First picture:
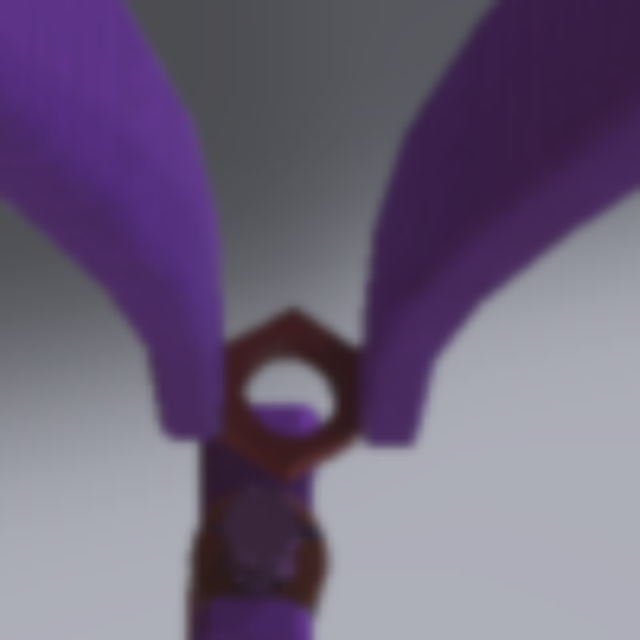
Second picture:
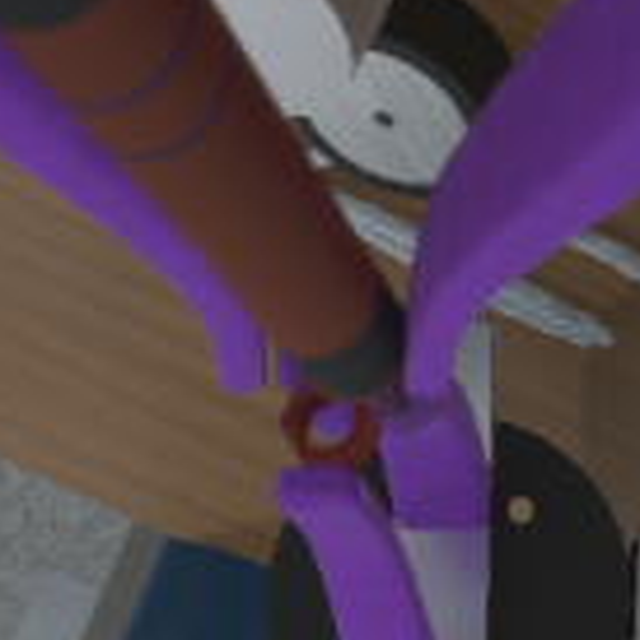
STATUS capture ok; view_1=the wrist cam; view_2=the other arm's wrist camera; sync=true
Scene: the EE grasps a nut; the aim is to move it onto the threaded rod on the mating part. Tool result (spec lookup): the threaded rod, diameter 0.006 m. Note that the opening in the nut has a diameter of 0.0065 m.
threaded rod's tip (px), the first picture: (261, 524)
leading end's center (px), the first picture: (288, 406)
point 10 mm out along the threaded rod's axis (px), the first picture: (263, 498)
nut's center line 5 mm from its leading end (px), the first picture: (292, 387)
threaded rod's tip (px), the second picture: (391, 392)
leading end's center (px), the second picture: (325, 418)
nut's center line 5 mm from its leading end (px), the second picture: (335, 432)
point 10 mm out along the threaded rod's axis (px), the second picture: (411, 419)
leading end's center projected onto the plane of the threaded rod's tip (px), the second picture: (319, 411)
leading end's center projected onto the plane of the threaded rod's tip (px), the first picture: (287, 414)
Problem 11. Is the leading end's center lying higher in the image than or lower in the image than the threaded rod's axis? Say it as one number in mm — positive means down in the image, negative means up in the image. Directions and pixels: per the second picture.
1.5
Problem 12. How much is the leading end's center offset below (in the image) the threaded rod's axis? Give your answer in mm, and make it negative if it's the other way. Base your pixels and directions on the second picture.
1.5
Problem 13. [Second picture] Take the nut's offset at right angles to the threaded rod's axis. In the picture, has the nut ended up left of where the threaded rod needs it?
Yes
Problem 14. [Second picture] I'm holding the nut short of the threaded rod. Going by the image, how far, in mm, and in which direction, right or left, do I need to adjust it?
8.1 mm, right
